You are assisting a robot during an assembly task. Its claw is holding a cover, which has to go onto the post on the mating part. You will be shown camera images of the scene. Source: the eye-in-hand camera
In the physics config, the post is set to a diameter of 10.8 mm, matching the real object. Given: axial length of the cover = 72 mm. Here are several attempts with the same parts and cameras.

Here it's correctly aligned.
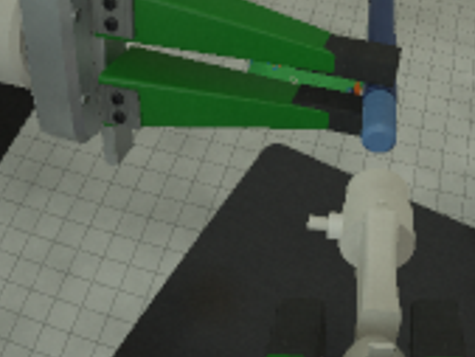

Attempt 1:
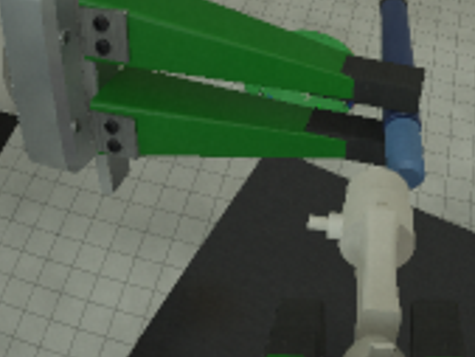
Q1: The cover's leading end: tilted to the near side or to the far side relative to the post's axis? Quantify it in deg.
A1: 1° to the far side
